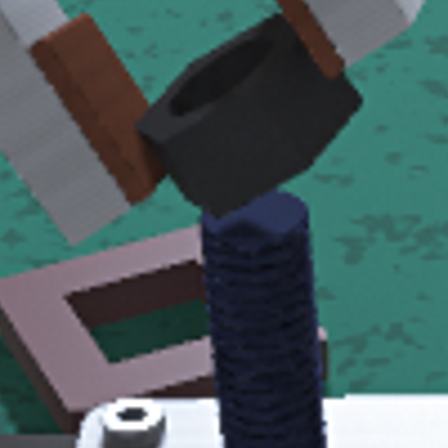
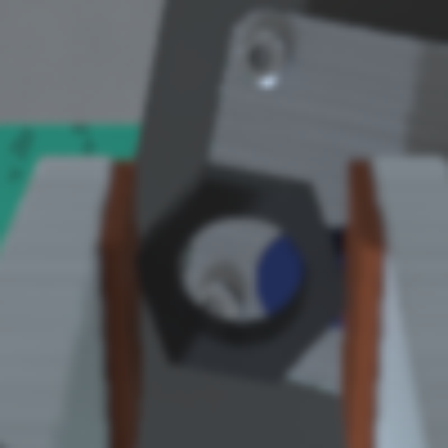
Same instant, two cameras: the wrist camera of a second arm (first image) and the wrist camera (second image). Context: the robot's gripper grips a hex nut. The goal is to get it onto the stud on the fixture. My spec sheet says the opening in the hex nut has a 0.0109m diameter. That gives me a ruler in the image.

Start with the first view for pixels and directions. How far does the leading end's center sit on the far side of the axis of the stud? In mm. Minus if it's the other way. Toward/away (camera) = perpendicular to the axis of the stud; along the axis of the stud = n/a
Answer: -2

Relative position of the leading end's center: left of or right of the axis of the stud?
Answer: Right

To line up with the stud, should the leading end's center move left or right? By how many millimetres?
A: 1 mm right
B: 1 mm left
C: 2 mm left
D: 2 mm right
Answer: C

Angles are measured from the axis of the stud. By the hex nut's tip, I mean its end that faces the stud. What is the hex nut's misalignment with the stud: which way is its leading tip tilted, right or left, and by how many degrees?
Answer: Right, 29 degrees

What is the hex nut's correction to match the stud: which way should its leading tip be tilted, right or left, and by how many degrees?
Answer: Left, 29 degrees

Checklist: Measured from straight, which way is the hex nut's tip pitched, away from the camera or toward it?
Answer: The tip is pitched 9° toward the camera.

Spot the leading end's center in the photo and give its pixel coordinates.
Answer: (275, 153)

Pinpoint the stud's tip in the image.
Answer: (253, 213)

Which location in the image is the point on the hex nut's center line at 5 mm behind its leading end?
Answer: (243, 108)

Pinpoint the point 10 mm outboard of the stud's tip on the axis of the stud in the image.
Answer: (244, 112)

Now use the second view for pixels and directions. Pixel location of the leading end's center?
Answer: (241, 259)

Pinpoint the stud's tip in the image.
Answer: (299, 282)

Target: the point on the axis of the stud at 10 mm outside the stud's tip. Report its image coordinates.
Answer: (246, 289)

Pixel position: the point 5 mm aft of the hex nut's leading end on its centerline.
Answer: (241, 273)

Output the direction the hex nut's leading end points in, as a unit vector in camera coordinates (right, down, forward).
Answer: [0.00, -0.26, 0.96]

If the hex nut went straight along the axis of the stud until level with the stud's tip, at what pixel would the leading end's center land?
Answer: (277, 256)

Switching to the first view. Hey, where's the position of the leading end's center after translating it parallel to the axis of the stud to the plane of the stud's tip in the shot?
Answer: (281, 223)
